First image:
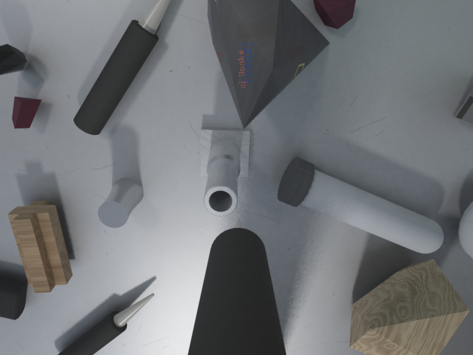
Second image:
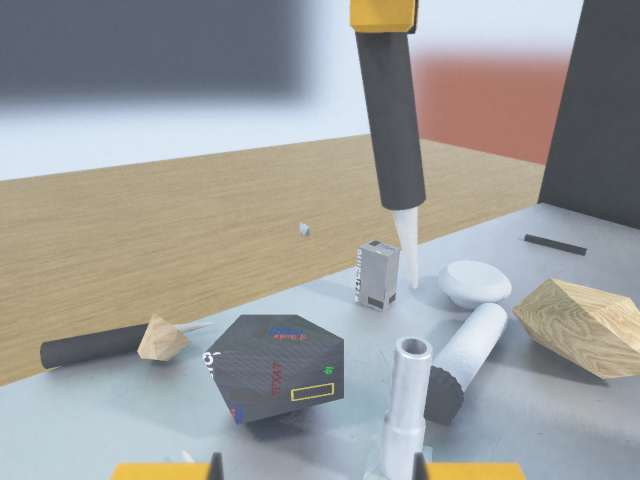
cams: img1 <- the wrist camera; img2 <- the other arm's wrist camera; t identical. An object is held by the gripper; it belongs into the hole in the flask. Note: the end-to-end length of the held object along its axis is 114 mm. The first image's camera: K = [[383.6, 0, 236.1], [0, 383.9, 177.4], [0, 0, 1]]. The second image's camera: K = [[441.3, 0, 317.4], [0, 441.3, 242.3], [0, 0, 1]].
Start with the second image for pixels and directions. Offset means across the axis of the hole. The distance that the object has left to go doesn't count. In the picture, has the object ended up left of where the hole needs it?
Yes
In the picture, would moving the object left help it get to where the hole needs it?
No
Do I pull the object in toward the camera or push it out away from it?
Pull it in toward the camera, 9 mm.
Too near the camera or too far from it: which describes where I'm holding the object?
Too far from it.
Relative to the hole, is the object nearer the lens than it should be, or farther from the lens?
Farther
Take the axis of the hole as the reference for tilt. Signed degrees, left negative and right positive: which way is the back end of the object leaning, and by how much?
-12.5°
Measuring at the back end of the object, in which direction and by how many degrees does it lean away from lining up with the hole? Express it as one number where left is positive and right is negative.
+12.5°
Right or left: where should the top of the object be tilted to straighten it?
right
